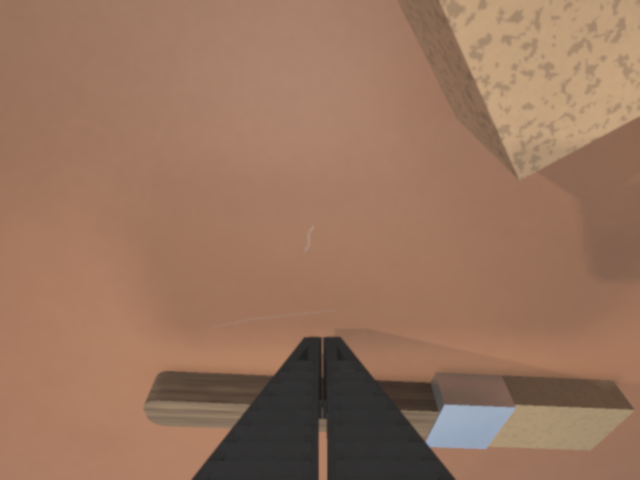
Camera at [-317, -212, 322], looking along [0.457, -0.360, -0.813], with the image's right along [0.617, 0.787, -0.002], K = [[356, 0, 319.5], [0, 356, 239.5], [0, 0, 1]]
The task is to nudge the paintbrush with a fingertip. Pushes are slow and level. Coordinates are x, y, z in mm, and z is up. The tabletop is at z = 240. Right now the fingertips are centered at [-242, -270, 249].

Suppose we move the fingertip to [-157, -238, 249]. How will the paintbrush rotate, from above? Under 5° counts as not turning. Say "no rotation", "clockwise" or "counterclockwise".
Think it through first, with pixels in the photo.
The push goes from [322, 346] to [517, 422].
In the photo, it goes mostly right.
The center of mass is at [410, 409]. Projected to the push's height, it's at [412, 415].
The push's line passes above the center of mass.
Pushing right, above the center of mass, turns it clockwise.
Answer: clockwise
